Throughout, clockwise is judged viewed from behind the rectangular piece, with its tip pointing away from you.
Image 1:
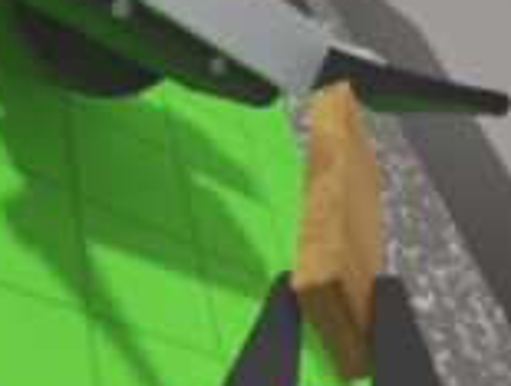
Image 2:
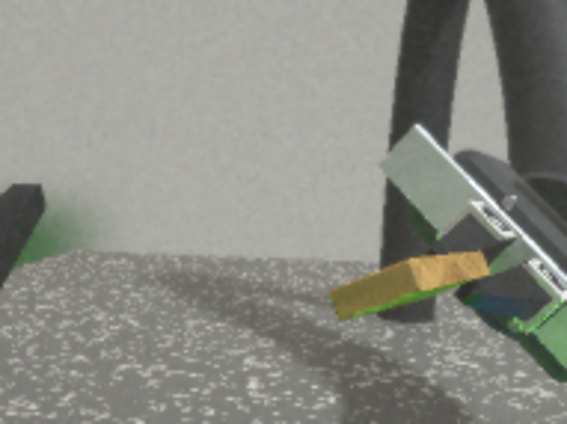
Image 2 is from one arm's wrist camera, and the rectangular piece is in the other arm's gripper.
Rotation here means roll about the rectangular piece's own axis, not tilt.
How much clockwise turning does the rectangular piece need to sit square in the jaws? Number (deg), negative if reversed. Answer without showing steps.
+22
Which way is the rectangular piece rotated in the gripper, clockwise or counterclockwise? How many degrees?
22 deg counterclockwise
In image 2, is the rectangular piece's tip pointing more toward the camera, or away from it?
Toward
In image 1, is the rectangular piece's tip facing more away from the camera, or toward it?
Away
